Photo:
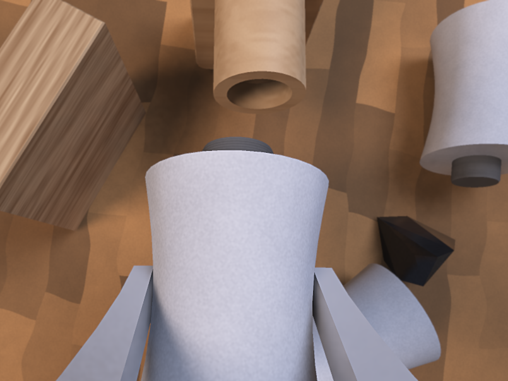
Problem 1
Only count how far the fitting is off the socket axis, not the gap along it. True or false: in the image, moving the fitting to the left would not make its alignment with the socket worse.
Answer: False
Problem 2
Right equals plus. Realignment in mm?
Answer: 7 mm
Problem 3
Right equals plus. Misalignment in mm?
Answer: -7 mm
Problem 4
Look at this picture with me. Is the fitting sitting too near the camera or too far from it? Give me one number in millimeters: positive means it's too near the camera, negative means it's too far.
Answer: +24 mm
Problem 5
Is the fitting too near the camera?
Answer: Yes
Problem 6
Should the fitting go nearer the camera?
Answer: No
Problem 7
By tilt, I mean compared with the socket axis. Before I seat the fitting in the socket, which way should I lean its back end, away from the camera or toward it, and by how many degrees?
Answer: Away from the camera, by 6 degrees.
